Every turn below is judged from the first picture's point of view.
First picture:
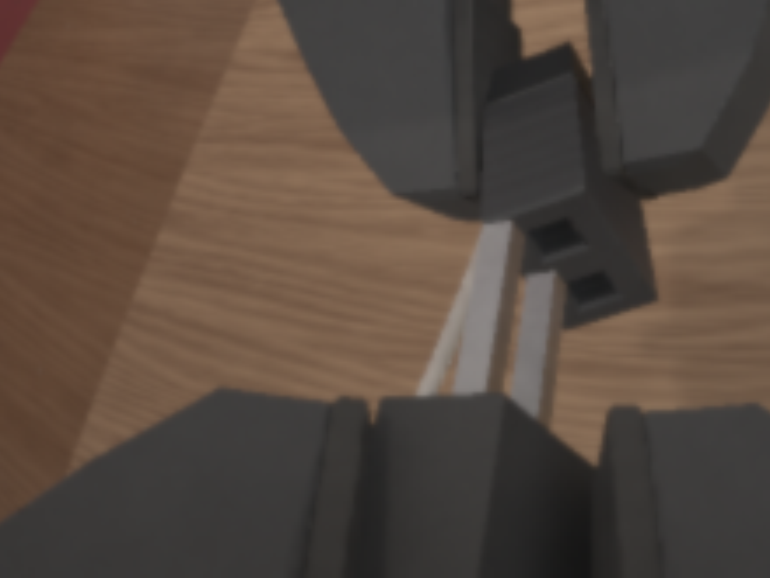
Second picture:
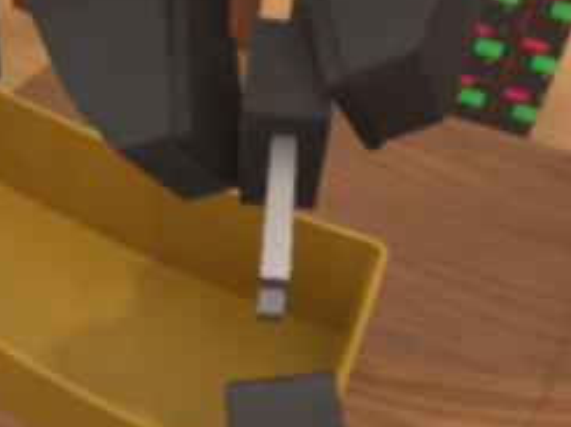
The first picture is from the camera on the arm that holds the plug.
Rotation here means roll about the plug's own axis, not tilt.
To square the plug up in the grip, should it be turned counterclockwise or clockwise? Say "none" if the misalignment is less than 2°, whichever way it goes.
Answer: Clockwise
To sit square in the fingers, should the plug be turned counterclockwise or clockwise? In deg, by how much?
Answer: Clockwise, 27°
